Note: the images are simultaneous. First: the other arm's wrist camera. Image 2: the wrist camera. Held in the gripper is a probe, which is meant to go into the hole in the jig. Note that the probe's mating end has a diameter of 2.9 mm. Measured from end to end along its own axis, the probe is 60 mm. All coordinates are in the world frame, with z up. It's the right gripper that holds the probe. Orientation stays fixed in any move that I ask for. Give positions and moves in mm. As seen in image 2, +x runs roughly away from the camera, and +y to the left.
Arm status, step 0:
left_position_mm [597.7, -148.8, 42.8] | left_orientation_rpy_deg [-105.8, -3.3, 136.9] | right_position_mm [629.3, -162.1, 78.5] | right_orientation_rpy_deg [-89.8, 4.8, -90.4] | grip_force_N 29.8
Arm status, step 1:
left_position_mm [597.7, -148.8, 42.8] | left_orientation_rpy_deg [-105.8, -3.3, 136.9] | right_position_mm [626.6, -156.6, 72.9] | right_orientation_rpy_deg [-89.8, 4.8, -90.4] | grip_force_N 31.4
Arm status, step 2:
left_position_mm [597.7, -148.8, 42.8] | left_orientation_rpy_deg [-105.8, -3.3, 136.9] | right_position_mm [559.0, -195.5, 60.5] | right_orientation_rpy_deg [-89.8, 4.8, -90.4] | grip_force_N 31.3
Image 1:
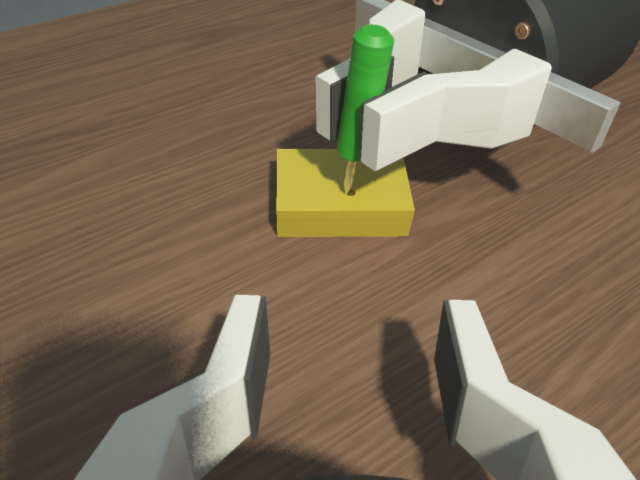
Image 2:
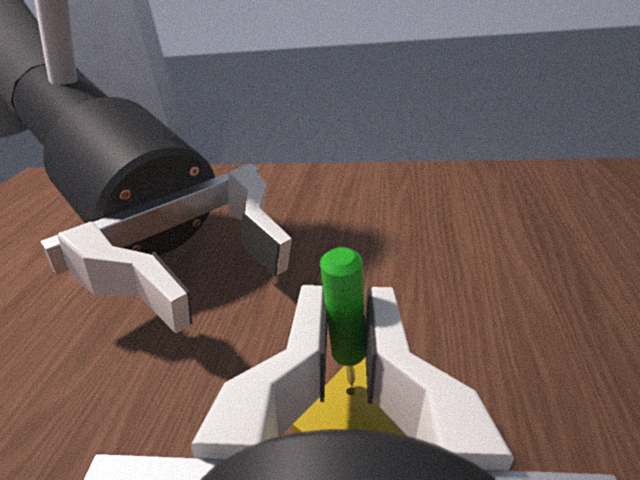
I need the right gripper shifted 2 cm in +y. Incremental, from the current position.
[0.0, 20.0, 0.0]
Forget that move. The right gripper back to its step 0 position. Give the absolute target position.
[629.3, -162.1, 78.5]
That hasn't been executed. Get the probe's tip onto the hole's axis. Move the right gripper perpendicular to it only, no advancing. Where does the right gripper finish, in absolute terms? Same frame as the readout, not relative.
[557.2, -195.1, 60.5]
